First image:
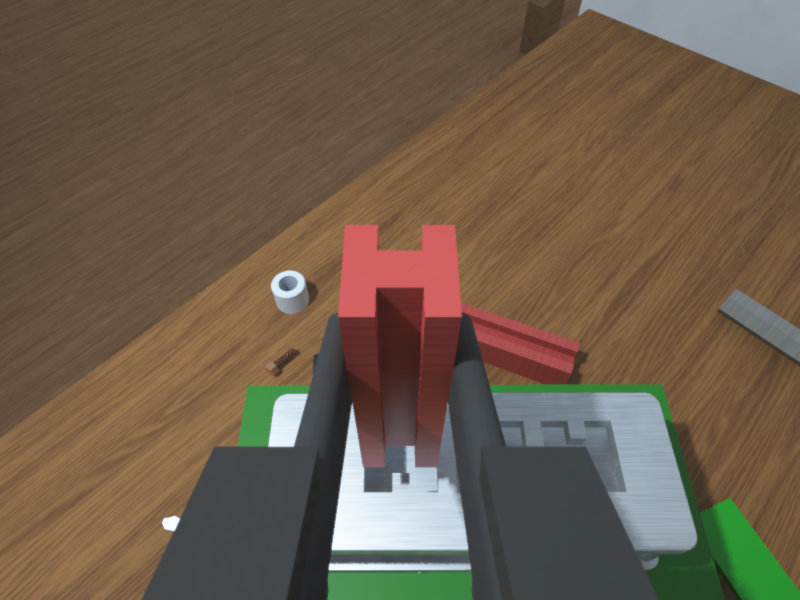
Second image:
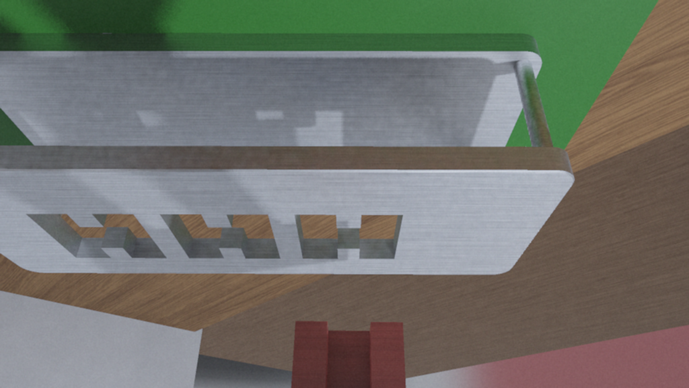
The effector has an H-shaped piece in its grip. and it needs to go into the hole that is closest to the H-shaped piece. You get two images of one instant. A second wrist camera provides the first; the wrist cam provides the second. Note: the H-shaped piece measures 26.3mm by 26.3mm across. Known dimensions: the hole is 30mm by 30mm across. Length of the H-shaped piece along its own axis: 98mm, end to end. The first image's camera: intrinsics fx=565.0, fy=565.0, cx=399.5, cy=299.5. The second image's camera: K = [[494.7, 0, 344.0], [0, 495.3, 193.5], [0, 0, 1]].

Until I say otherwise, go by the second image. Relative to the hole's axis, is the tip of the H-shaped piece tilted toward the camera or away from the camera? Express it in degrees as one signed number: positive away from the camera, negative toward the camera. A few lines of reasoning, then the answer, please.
Tip at (348, 336)
10 mm back along its center line: (348, 375)
If it were straight, that would be at (348, 375)
The difference has a component of 0.0 px toward the camera
At about 0.8 px/mm, that's 0.0 / 0.8 = 0.0 mm
Its rear end leans asin(0.0 / 10) = 0° that way
Answer: 0
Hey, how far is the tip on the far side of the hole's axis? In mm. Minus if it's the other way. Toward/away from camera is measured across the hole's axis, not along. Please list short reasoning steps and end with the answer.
The second image: tip at (348, 336), hole at (348, 238)
The first image: tip at (400, 432), hole at (400, 455)
Let g be the gap along the axis, d the offset away from the second image's camera, and s the offset to the right in the second image
s ≈ 0.2 mm
In the second image it looks 25.9 mm out along the axis: 0.9 g + 0.44 d = 25.9
In the first image it looks 8.3 mm out along the axis: 0.33 g + 0.94 d + 0.01 s = 8.3
Solving: g = 29.5 mm, d = -1.5 mm
Answer: -1.5
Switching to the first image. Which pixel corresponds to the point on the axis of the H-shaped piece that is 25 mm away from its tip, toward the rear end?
(400, 403)
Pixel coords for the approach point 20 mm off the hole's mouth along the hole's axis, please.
(400, 437)
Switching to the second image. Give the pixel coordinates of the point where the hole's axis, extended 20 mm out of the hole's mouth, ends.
(348, 303)
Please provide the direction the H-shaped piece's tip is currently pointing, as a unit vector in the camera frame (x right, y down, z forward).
[0.01, -0.86, 0.52]
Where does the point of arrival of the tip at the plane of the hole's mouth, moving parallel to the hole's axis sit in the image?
(349, 236)
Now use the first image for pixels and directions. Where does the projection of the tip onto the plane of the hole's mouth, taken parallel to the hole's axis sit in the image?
(400, 459)
